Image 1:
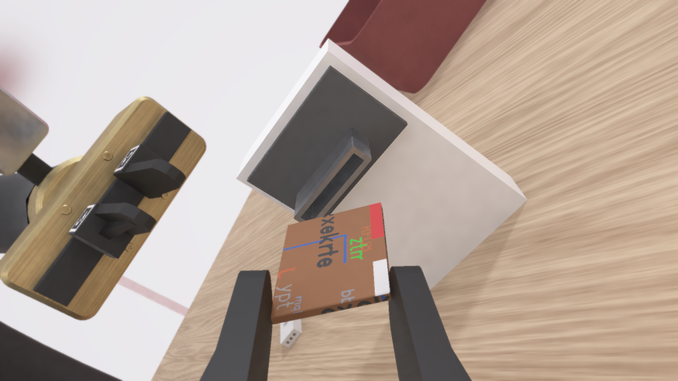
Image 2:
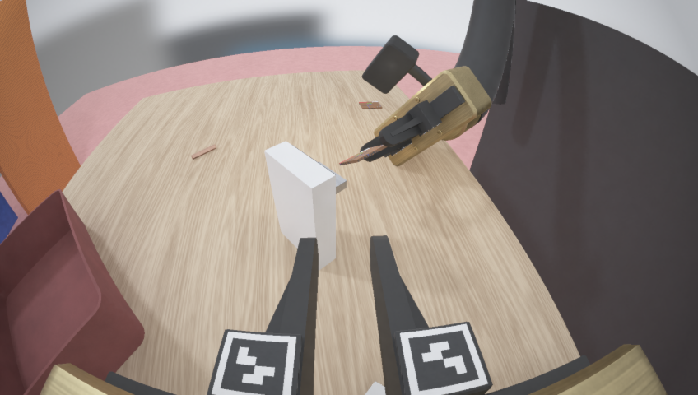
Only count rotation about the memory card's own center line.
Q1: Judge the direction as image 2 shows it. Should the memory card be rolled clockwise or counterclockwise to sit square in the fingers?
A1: counterclockwise

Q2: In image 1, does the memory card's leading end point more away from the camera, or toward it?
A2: away

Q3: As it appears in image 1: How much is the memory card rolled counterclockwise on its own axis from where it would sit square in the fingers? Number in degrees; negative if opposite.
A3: 17
